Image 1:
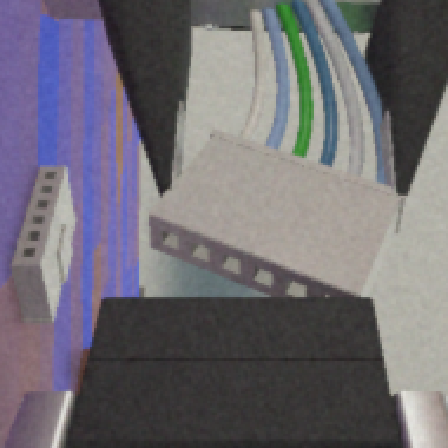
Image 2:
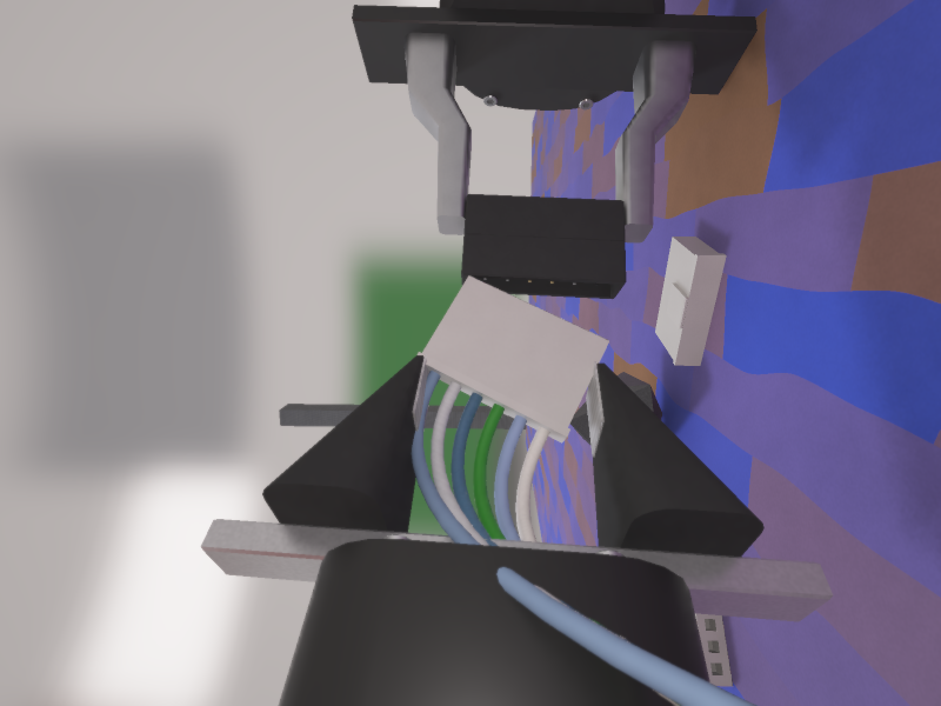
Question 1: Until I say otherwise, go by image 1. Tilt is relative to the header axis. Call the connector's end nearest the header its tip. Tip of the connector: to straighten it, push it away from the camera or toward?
Toward

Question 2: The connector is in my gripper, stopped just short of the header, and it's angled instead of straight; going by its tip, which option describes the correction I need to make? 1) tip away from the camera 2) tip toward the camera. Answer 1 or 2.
2

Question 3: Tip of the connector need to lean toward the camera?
Yes

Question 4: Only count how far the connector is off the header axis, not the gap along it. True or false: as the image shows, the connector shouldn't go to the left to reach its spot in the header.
False

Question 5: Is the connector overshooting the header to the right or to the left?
right

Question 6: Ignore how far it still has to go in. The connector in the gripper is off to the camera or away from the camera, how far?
To the camera, 2.8 mm.

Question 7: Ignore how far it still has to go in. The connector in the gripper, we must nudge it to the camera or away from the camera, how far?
Away from the camera, 2.8 mm.

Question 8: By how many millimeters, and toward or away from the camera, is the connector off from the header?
2.8 mm toward the camera.

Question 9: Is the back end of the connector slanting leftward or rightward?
It slants rightward.

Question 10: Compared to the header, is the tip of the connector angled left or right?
Left.
